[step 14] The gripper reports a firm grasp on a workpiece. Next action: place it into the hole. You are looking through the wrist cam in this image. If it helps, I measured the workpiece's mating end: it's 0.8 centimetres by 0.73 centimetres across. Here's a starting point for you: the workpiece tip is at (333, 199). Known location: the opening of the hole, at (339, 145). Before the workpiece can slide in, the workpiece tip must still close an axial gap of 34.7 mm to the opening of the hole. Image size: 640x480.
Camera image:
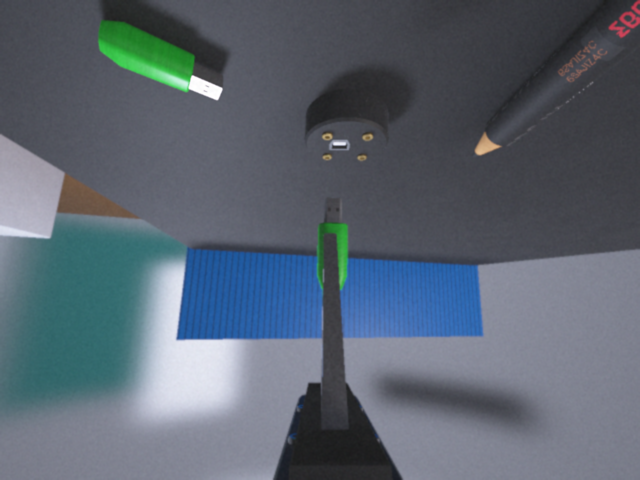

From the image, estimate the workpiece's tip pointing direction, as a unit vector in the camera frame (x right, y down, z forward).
[0.03, -0.99, 0.13]

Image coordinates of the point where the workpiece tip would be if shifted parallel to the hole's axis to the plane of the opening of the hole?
(334, 131)

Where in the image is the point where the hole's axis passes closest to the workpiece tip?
(338, 207)

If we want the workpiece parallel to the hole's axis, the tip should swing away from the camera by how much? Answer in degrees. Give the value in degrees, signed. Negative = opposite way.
+3.1

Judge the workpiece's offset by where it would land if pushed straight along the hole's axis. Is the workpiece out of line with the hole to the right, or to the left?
left

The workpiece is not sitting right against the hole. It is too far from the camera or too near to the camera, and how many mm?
Too near to the camera, by 12.3 mm.

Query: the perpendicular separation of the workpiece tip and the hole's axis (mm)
12.5 mm
